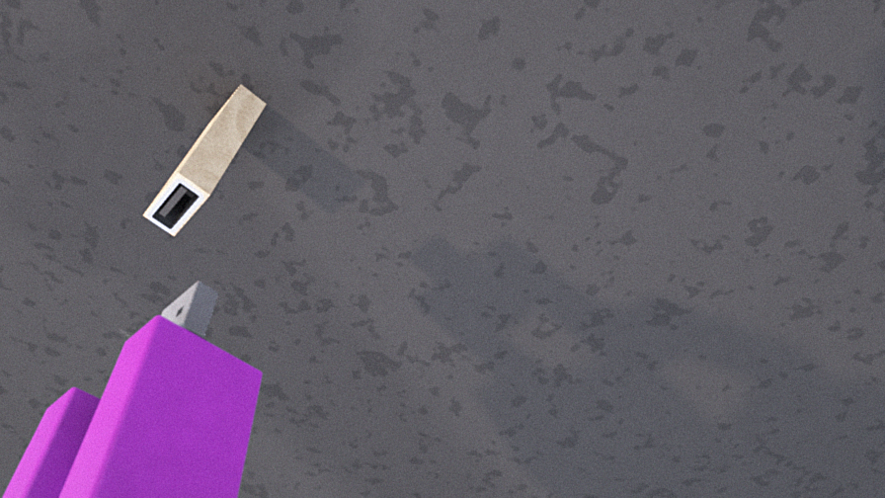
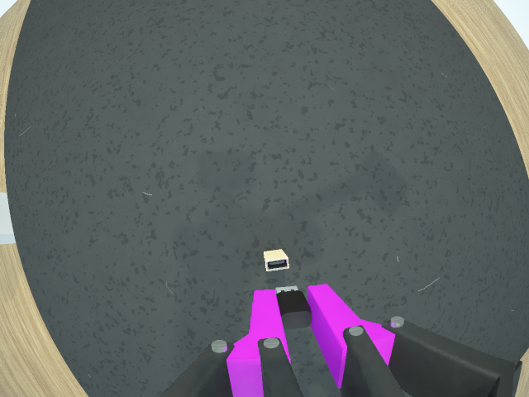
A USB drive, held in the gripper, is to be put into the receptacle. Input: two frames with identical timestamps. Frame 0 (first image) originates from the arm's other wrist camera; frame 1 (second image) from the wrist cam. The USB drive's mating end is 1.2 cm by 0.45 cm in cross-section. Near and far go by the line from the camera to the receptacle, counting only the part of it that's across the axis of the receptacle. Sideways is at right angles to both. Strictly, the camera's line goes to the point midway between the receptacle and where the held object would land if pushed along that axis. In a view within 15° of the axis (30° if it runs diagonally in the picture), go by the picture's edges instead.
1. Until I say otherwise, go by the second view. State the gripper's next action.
Swing the USB drive's tail end 7 degrees up in the image, pivoting on its tip. Twist it 4 degrees counterclockwise, as seen from its tail end. Shift the USB drive 3.5 mm left and 11.1 mm up in the image. Then push it straight in.
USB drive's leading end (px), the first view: (190, 301)
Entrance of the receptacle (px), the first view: (175, 206)
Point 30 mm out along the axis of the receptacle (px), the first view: (108, 306)
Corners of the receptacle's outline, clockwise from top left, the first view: (179, 181), (200, 196), (170, 230), (150, 216)
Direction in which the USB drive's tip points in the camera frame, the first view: [0.01, -0.68, 0.74]
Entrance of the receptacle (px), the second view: (277, 264)
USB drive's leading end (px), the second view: (286, 290)
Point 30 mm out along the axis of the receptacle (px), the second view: (282, 275)
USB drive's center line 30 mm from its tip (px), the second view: (294, 316)
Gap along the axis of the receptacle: 20.9 mm
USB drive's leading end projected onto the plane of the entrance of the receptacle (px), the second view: (282, 280)
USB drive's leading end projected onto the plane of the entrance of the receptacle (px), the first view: (227, 233)
